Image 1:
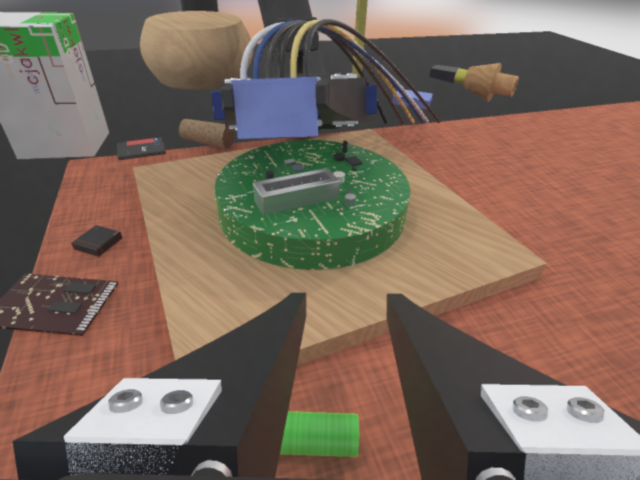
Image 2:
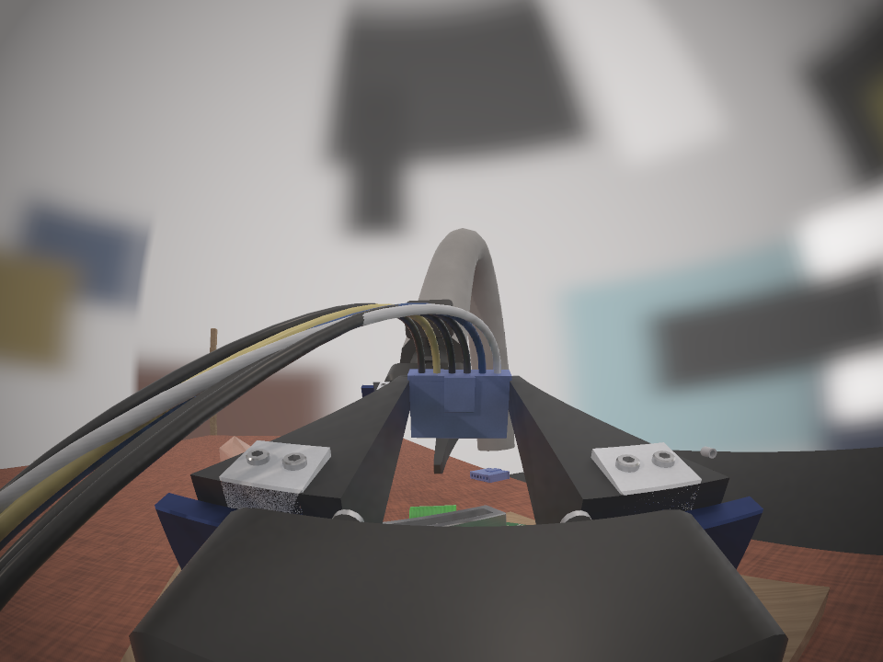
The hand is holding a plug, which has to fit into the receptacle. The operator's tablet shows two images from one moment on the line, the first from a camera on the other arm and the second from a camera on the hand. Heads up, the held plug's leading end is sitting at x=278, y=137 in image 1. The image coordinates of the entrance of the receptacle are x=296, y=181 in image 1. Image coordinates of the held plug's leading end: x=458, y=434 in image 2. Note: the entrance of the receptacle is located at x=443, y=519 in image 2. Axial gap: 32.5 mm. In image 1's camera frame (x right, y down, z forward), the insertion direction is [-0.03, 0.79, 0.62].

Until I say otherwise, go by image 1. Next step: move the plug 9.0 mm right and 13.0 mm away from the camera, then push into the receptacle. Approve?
Not yet. Swing the plug's top 2 deg right and 21 deg toward the camera, pivoting on its bottom. Roll it 26 deg counterclockwise, as seen from its top. Then make that move, and guide it straight in.
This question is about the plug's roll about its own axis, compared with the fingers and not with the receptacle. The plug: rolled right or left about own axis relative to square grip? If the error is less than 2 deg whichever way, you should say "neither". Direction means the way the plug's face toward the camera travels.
neither
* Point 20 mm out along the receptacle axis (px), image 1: x=296, y=148
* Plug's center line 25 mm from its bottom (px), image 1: x=275, y=83
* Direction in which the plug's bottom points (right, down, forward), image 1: [0.04, 0.96, 0.29]
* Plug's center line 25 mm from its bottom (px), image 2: x=459, y=377
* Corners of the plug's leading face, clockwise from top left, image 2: x=413, y=429, x=504, y=429, x=506, y=438, x=411, y=438
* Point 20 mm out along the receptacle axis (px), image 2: x=440, y=470
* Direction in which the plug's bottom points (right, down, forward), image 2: [0.00, 0.98, 0.18]
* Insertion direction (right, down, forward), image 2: [0.06, 0.98, -0.19]
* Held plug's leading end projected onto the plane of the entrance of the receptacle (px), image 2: x=463, y=508
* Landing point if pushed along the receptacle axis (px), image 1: x=281, y=193
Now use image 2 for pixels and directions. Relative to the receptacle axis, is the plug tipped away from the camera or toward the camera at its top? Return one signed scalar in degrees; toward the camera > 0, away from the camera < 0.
21
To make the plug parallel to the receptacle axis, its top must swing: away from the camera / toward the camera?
Away
